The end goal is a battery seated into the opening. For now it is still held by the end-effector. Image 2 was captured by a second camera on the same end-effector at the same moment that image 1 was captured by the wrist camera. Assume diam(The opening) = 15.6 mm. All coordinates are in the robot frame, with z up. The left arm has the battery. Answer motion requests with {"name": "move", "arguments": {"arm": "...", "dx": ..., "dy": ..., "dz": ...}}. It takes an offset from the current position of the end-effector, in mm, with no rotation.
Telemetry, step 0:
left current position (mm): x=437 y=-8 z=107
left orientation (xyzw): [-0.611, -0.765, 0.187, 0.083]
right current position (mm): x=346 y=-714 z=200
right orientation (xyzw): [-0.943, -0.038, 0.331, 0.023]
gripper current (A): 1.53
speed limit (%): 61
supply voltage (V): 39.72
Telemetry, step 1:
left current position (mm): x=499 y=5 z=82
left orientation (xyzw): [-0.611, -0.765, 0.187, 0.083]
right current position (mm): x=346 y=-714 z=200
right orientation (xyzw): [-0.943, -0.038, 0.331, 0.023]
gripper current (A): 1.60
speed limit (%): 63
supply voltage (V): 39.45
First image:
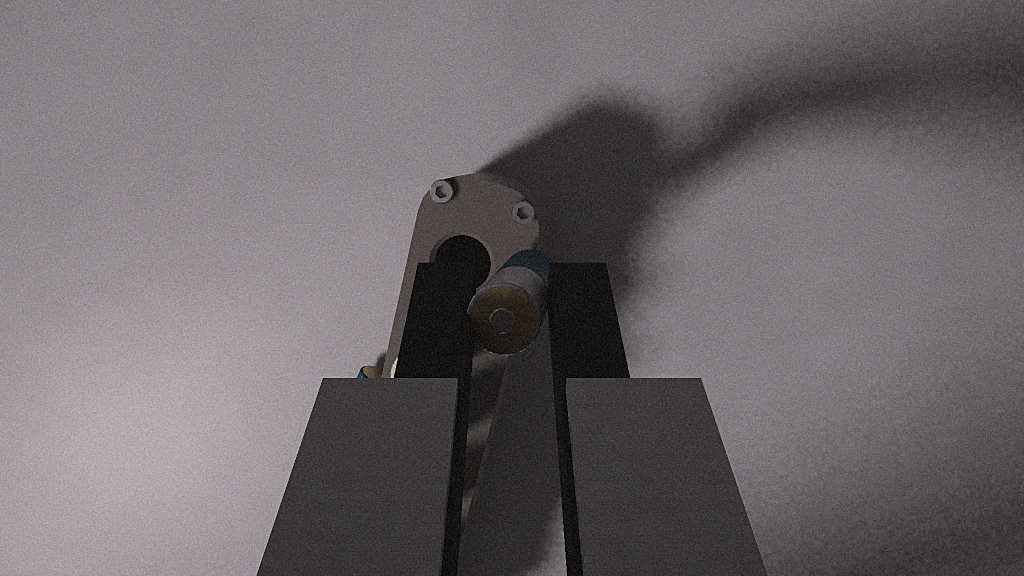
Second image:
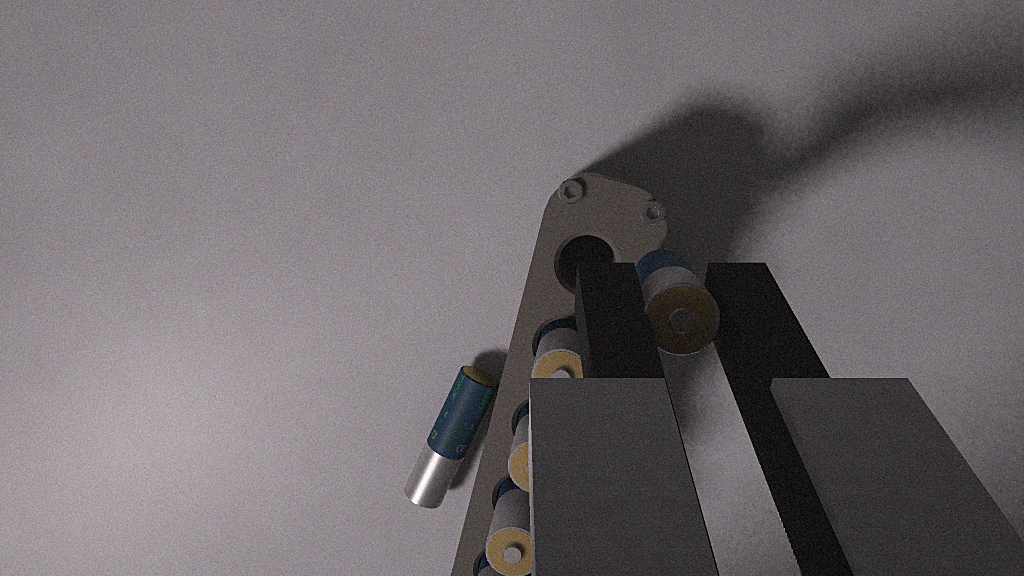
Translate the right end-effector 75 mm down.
{"name": "move", "arguments": {"arm": "right", "dx": 0, "dy": 0, "dz": -75}}
